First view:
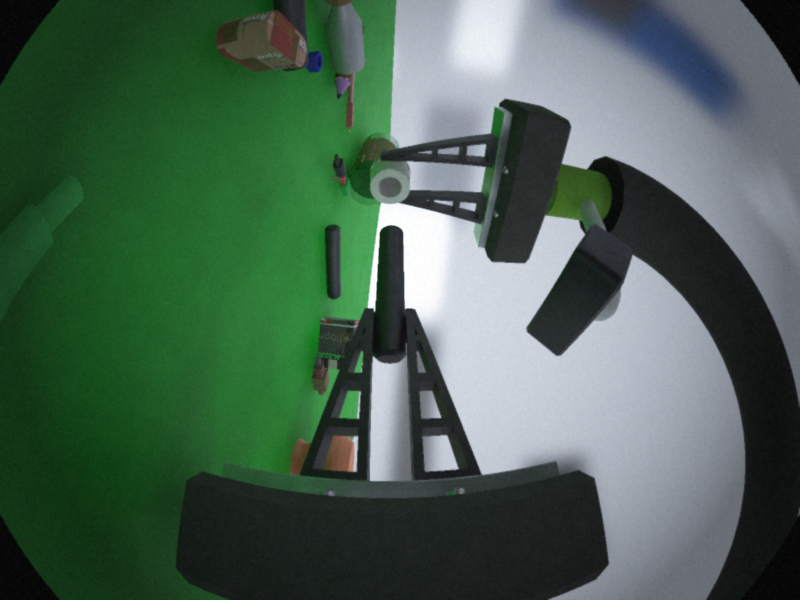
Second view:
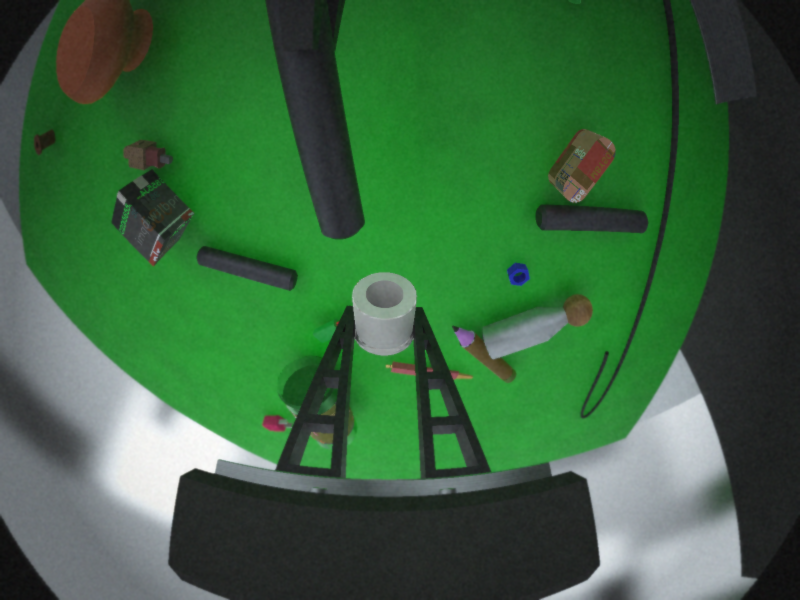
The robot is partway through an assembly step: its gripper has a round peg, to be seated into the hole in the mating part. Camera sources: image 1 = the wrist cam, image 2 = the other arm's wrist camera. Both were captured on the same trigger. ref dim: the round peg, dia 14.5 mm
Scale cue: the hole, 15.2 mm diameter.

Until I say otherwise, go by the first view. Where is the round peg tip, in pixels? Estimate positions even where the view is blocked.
(391, 231)
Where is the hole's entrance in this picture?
(389, 187)
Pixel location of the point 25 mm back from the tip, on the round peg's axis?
(390, 264)
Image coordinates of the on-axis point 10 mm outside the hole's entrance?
(389, 194)
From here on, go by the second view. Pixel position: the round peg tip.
(344, 230)
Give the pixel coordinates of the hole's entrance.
(384, 293)
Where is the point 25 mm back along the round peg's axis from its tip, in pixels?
(326, 158)
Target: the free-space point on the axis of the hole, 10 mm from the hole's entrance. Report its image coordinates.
(385, 275)
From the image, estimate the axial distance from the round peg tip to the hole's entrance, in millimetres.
31
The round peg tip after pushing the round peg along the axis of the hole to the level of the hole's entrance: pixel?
(350, 294)
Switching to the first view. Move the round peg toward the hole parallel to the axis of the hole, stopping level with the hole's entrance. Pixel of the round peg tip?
(391, 205)
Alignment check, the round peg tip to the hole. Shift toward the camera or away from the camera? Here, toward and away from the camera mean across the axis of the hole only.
Toward
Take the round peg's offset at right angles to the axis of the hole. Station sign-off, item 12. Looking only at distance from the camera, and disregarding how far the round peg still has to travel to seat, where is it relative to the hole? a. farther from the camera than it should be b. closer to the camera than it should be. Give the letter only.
a
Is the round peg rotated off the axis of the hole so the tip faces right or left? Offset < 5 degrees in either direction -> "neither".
neither
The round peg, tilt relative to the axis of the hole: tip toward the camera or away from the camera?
Toward
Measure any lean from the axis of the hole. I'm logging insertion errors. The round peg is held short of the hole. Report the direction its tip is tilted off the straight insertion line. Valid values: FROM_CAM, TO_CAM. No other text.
TO_CAM
